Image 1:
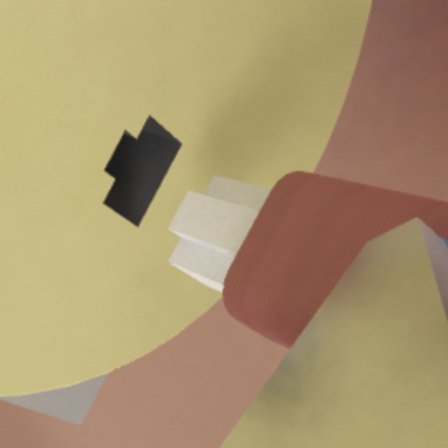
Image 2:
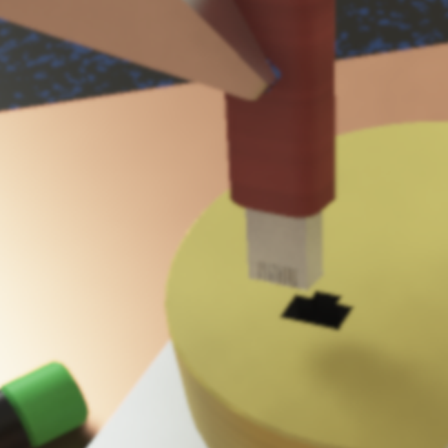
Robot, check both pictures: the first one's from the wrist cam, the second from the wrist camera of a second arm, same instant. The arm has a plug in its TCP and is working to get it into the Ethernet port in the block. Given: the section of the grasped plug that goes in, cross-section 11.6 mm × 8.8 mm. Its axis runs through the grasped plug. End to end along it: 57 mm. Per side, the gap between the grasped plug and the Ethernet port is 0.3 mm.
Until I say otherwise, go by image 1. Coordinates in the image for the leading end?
(209, 231)

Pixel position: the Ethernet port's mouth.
(143, 172)

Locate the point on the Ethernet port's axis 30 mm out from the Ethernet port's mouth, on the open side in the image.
(332, 245)

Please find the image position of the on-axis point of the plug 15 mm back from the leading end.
(285, 257)

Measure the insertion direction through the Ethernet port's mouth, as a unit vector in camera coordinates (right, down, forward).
[-0.71, -0.41, 0.57]

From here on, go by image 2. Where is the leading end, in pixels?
(286, 277)

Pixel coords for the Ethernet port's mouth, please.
(316, 312)

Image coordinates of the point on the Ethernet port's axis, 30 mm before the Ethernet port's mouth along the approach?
(296, 178)

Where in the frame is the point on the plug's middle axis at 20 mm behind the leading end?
(282, 172)

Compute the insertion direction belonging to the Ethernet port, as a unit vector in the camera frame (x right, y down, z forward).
[0.03, 0.69, 0.73]

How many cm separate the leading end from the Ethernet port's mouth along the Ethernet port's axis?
1.06 cm

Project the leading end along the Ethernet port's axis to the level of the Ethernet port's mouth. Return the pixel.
(293, 322)

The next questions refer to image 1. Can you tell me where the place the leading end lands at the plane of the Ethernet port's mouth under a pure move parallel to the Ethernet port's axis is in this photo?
(152, 207)

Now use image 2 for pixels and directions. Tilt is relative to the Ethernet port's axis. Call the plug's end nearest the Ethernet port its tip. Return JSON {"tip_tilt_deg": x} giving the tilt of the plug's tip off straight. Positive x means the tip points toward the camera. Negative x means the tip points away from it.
{"tip_tilt_deg": 12}

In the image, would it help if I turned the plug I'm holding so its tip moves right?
Yes

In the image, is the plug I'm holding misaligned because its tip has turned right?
No

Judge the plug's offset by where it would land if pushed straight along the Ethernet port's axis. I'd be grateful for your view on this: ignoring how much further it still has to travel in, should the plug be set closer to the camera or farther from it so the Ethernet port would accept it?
farther

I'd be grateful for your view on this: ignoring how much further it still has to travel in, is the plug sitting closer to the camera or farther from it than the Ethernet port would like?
closer

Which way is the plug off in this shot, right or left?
It's off to the left.

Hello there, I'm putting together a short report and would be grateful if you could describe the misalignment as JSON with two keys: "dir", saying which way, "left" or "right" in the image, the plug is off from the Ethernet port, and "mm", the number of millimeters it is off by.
{"dir": "left", "mm": 4.5}

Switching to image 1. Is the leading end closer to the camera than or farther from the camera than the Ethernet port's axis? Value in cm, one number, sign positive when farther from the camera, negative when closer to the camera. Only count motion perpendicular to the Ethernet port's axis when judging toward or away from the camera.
0.34
